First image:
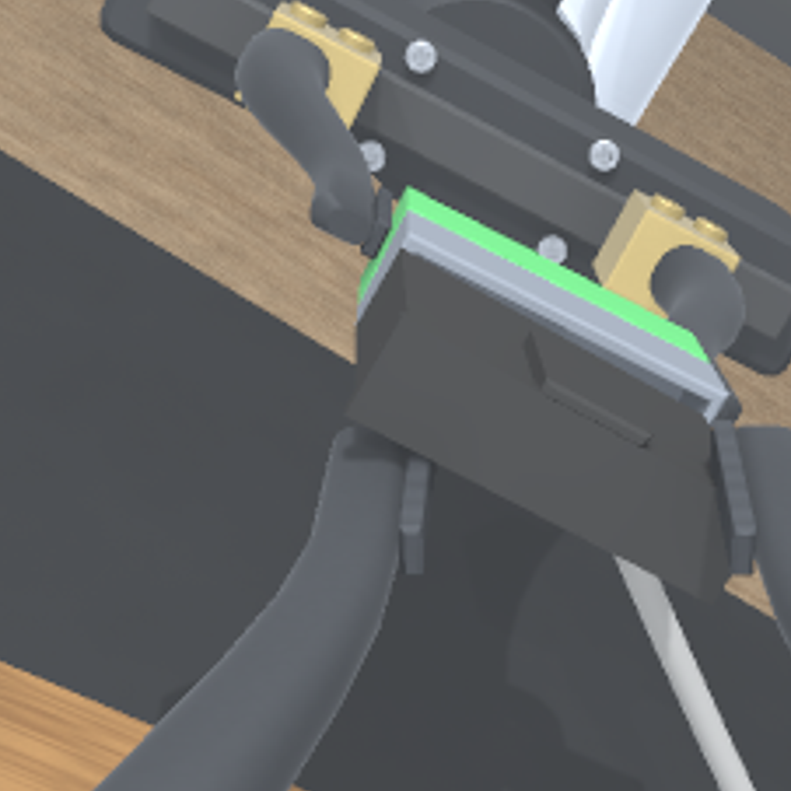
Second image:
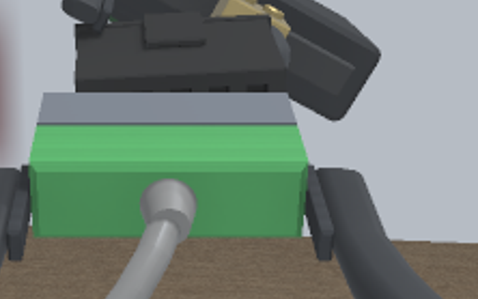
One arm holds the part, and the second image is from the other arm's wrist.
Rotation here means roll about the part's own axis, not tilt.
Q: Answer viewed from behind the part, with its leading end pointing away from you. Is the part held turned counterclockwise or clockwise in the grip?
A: clockwise

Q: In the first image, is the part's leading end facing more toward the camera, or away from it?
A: away

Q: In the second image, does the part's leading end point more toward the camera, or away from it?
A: toward
